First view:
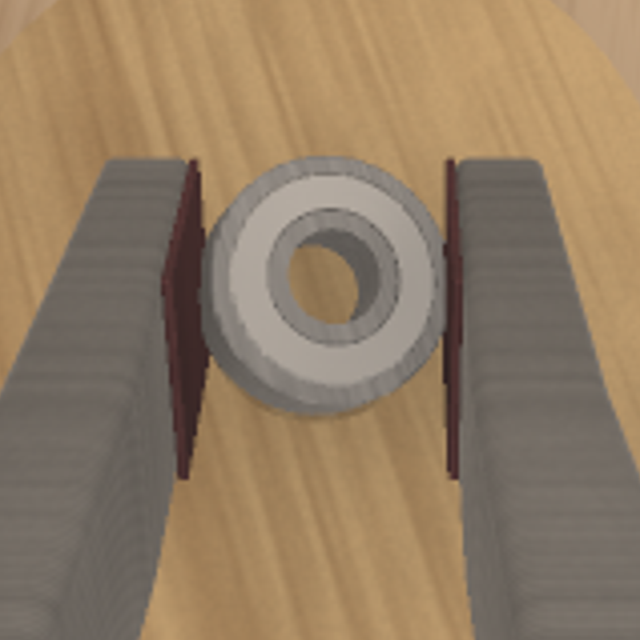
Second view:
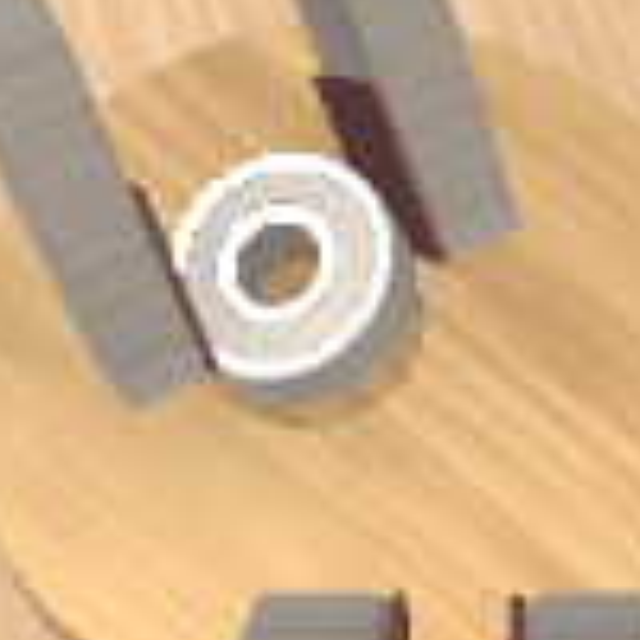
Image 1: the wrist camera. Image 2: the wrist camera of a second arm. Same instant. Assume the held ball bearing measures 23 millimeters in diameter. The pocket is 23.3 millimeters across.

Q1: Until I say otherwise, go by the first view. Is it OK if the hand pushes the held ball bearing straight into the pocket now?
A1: No. Tilt the held ball bearing's top 18° left, pivoting on its lower end. Then guide it straight in.
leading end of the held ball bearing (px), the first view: (313, 290)
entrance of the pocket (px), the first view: (318, 302)
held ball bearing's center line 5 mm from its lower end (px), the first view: (327, 280)
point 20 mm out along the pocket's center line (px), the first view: (306, 260)
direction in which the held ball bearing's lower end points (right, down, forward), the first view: [-0.31, 0.37, 0.88]
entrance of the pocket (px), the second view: (307, 323)
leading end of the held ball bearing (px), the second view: (303, 290)
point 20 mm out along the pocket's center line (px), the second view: (293, 218)
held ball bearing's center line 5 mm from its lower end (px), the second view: (285, 272)
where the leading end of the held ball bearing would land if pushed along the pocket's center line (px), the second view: (308, 322)
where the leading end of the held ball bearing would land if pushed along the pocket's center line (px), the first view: (317, 303)
